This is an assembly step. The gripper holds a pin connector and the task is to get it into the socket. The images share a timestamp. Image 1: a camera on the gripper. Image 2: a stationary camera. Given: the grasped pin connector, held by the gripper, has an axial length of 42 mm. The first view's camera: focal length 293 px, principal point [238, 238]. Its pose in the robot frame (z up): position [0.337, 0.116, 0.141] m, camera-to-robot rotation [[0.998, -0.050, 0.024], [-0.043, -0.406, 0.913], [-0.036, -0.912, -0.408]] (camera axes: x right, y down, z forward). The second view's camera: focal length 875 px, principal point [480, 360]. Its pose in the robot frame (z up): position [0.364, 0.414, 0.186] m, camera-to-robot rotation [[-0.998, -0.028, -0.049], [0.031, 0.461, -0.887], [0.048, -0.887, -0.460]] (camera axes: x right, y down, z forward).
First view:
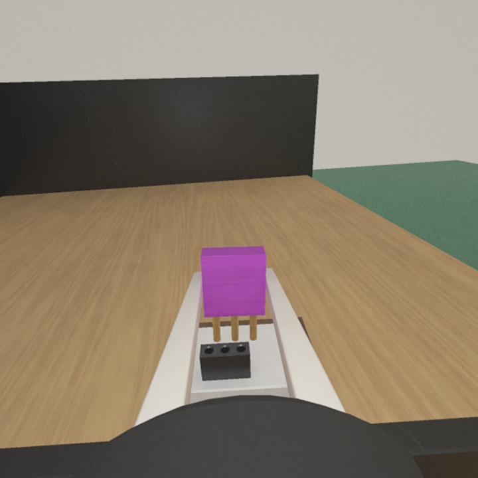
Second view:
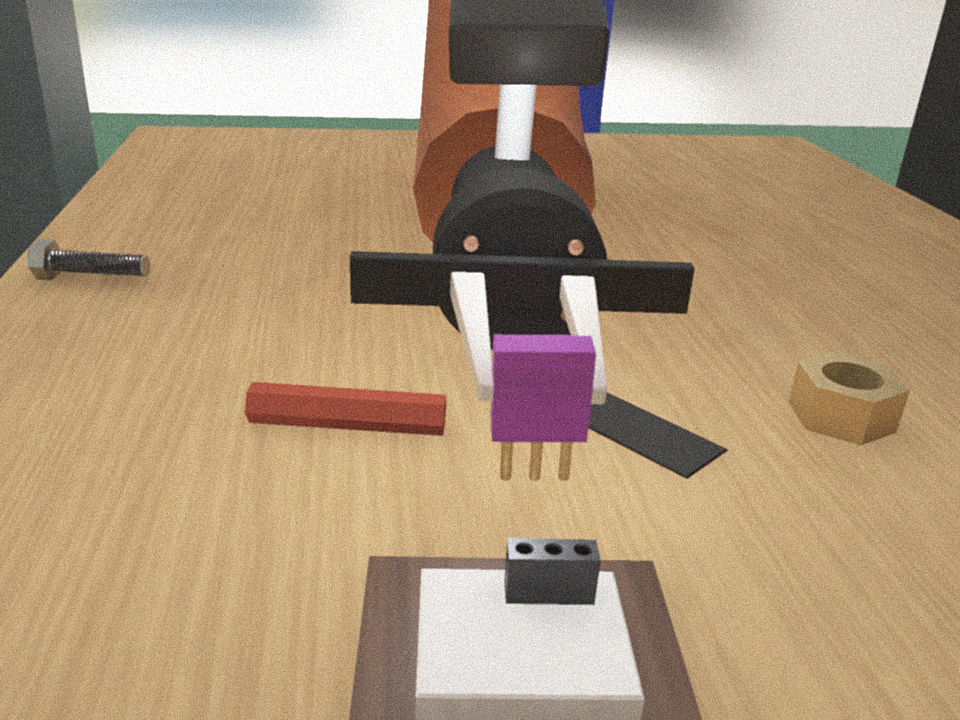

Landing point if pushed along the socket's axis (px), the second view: [530, 524]
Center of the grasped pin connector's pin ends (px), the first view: [235, 339]
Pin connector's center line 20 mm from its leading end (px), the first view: [234, 300]
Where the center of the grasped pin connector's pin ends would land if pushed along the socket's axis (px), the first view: [236, 365]
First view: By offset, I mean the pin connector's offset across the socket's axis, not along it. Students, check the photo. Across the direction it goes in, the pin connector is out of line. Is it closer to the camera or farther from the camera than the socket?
Closer
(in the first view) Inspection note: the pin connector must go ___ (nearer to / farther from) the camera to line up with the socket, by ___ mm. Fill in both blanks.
Farther from, 10.8 mm
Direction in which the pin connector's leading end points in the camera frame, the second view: [-0.02, 0.86, 0.51]
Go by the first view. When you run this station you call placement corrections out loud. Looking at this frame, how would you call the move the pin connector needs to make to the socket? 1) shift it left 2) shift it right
1
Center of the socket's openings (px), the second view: [553, 548]
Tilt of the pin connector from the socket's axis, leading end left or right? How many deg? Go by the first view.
2° left
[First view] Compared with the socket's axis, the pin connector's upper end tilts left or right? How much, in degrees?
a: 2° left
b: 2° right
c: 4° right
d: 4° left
b
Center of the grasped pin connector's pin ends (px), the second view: [534, 477]
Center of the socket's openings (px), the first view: [224, 349]
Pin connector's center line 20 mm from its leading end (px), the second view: [539, 417]
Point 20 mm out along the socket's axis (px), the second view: [560, 488]
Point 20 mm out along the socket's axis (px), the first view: [222, 317]
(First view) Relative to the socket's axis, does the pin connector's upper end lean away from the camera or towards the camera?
Away
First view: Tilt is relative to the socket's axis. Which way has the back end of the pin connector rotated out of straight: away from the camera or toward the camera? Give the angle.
Away from the camera, 3°
